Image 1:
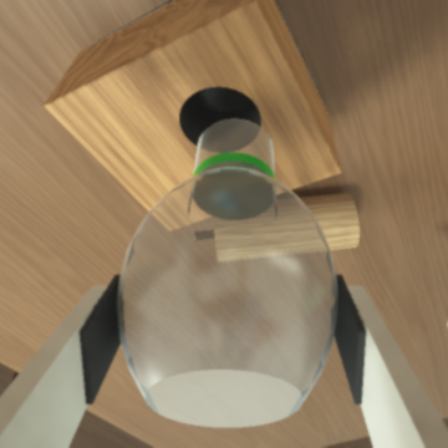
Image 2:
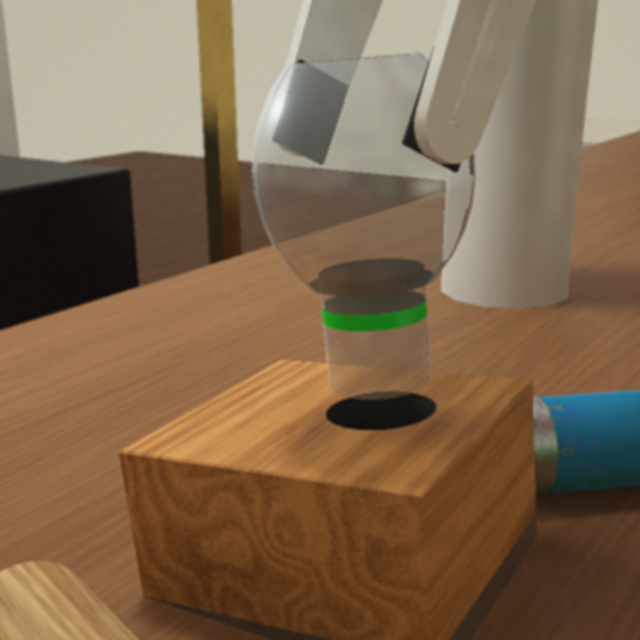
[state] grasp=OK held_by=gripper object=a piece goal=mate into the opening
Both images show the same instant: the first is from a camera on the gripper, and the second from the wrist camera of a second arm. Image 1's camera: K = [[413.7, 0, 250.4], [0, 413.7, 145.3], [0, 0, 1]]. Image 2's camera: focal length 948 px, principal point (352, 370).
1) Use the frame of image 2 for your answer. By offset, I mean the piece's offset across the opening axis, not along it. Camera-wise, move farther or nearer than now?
Farther
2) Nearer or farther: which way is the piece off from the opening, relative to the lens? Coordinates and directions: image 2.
Nearer
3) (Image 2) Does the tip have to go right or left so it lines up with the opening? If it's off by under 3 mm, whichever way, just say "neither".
neither
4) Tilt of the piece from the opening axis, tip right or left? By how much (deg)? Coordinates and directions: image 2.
0°
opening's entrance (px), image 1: (220, 121)
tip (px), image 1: (235, 147)
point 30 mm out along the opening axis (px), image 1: (215, 177)
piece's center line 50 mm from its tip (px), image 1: (230, 265)
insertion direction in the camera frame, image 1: [0.00, -0.64, 0.77]
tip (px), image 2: (380, 382)
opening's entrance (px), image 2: (381, 409)
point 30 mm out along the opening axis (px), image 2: (373, 306)
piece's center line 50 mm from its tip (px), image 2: (365, 197)
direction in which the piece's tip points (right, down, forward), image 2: [0.08, 0.95, 0.30]
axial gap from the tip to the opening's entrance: 10.5 mm
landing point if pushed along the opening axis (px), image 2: (382, 418)
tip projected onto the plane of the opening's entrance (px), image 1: (236, 130)
